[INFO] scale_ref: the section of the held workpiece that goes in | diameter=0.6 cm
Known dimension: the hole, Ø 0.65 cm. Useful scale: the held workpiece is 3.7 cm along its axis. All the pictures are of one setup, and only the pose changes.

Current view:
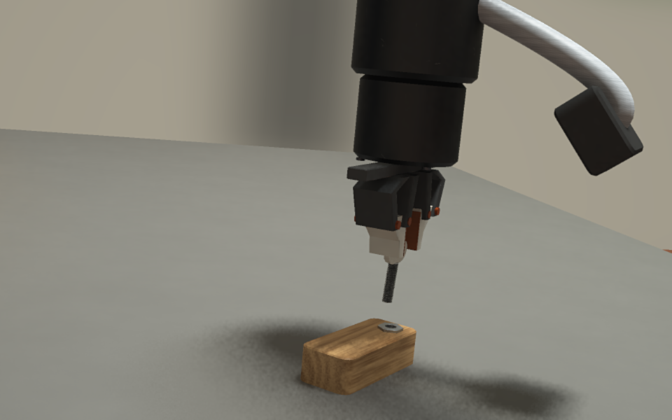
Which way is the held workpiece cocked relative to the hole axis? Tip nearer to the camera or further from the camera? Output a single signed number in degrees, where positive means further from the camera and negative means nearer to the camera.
2
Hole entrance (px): [390, 326]
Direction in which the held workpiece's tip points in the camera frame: [-0.15, 0.97, 0.20]

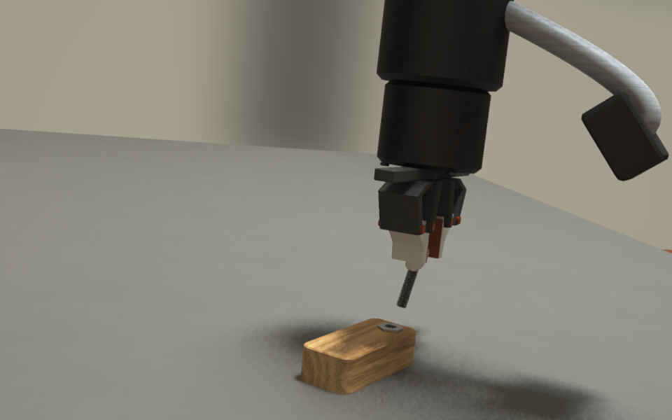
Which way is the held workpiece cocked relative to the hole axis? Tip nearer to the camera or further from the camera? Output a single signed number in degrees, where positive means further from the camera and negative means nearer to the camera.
5
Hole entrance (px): [390, 326]
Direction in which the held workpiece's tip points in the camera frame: [-0.28, 0.92, 0.27]

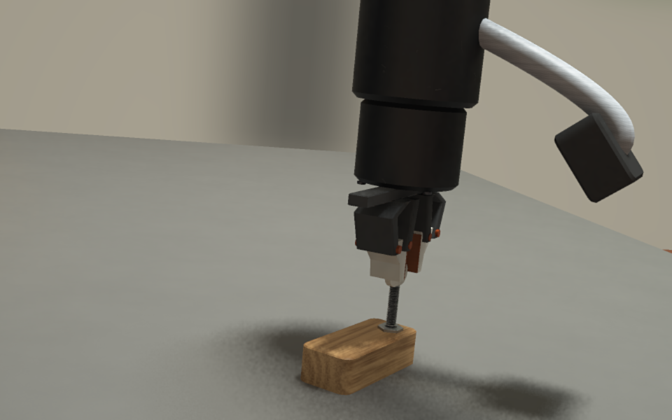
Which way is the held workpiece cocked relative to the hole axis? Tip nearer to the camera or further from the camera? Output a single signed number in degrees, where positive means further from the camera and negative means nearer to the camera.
0
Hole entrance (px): [390, 326]
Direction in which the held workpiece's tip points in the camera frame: [-0.09, 0.98, 0.17]

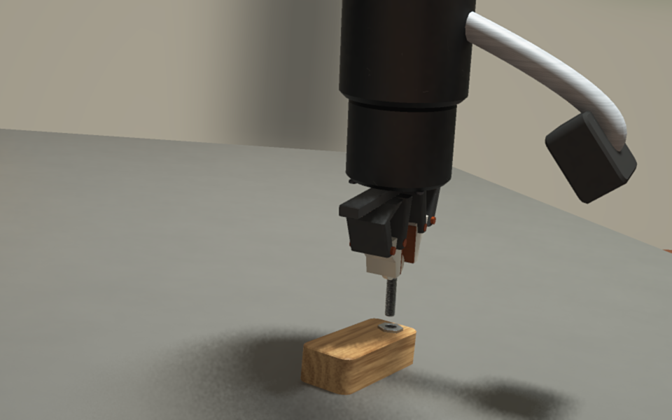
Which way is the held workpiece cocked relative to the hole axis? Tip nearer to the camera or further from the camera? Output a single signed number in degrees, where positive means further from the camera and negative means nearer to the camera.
7
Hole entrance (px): [390, 326]
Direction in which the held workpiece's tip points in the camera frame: [-0.04, 0.96, 0.29]
